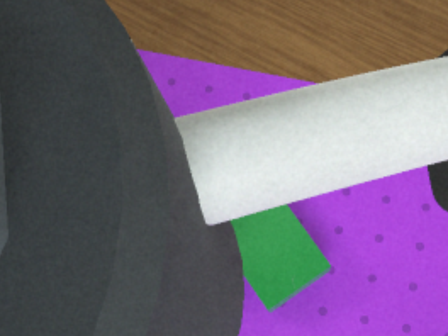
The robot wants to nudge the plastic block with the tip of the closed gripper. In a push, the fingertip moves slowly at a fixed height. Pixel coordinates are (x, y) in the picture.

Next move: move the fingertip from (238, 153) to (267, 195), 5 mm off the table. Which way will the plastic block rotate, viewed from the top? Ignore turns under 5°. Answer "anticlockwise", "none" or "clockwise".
clockwise
